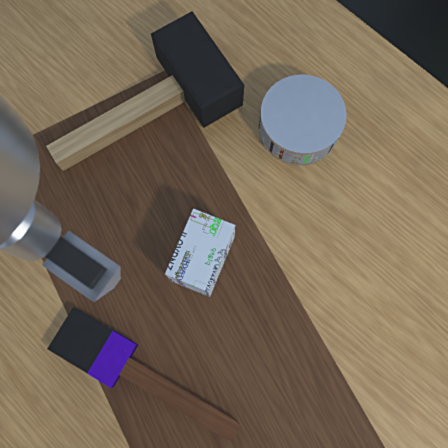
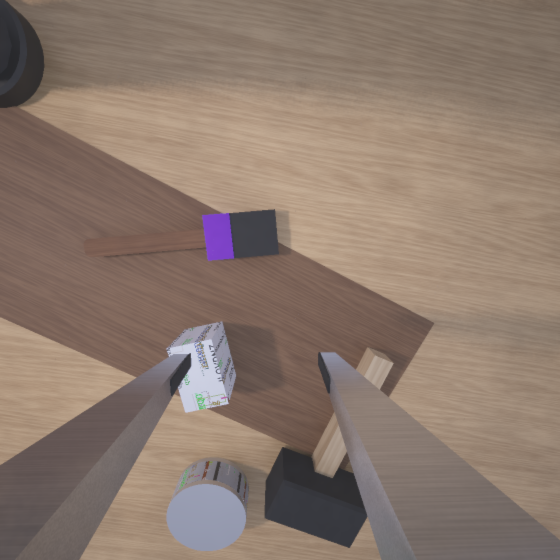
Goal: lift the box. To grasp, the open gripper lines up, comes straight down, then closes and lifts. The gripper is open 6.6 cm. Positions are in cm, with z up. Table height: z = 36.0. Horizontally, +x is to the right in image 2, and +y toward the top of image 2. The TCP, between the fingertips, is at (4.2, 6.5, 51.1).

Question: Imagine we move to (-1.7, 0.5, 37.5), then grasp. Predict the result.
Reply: It's held firmly, and lifts cleanly.

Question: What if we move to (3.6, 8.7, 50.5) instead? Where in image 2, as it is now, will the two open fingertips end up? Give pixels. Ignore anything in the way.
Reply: (180, 313) and (304, 312)

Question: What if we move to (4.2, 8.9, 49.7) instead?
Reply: (195, 306) and (314, 306)

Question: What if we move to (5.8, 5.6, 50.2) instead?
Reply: (224, 366) and (342, 365)

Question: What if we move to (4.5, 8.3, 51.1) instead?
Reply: (194, 325) and (323, 324)

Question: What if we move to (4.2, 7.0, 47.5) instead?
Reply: (207, 326) and (309, 325)

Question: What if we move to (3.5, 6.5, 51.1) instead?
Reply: (177, 359) and (304, 358)

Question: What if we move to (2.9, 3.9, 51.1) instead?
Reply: (169, 405) and (293, 404)

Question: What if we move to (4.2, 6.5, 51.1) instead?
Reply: (190, 359) and (317, 358)
